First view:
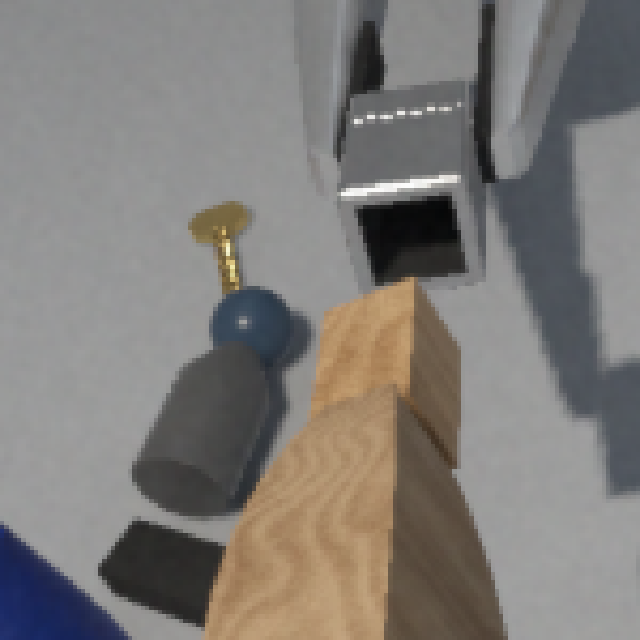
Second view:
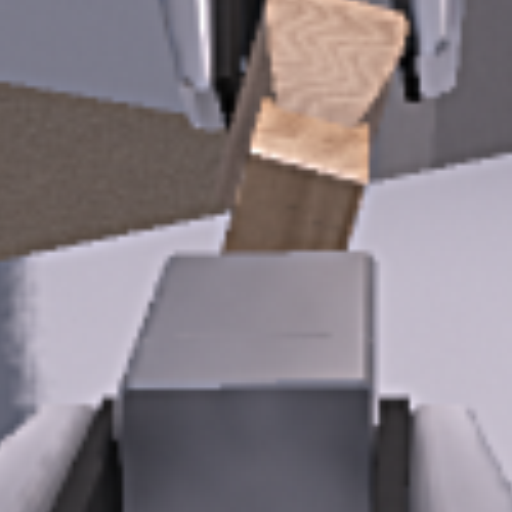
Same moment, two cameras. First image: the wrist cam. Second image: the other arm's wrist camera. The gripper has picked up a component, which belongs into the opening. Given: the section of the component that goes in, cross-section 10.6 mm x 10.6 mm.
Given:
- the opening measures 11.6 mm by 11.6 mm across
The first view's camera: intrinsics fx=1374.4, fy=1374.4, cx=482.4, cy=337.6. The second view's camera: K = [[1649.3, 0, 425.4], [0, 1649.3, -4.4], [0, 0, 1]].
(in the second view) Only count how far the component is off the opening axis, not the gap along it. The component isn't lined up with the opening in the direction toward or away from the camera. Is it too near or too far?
Too near
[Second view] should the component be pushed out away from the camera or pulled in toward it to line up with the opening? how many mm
pushed out away from the camera, 3 mm
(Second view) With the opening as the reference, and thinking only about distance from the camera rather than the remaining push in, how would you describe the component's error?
Closer to the camera than the target
